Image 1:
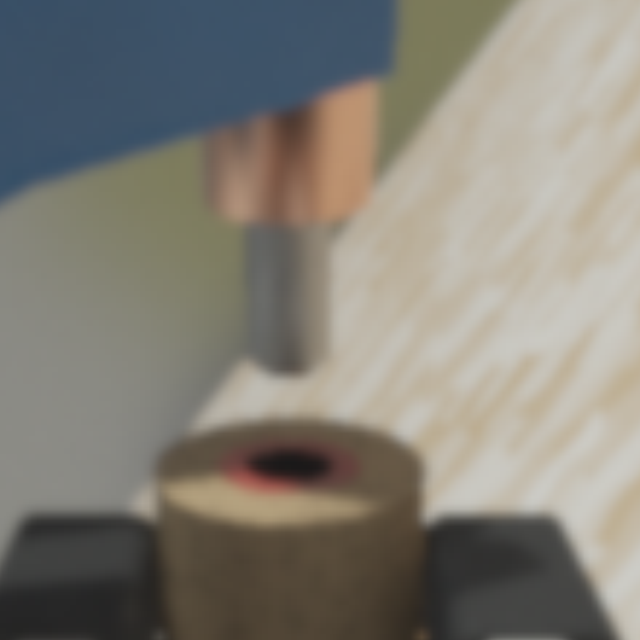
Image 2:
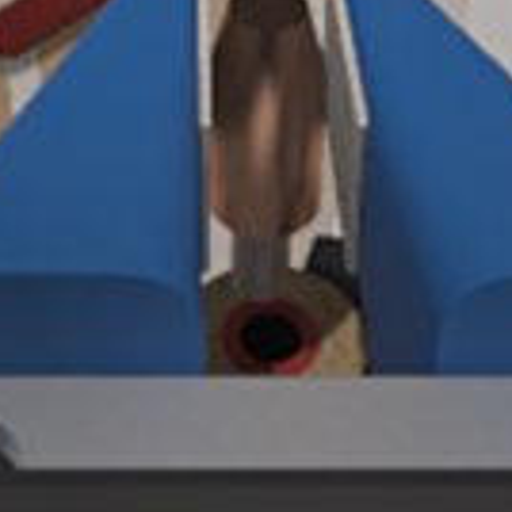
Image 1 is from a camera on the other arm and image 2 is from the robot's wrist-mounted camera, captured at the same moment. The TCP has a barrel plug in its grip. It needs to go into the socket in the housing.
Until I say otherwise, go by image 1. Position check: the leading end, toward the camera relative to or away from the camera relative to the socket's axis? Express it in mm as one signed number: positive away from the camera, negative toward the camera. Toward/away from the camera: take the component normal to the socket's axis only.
1.2
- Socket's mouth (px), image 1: (289, 466)
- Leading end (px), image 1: (289, 368)
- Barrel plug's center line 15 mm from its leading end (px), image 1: (287, 134)
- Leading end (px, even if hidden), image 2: (260, 284)
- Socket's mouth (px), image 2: (270, 337)
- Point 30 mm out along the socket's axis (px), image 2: (279, 85)
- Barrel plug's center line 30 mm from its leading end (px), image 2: (268, 21)
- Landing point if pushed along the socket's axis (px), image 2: (258, 333)
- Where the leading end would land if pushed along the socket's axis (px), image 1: (289, 459)

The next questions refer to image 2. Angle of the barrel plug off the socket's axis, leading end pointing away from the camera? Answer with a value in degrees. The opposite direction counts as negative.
0
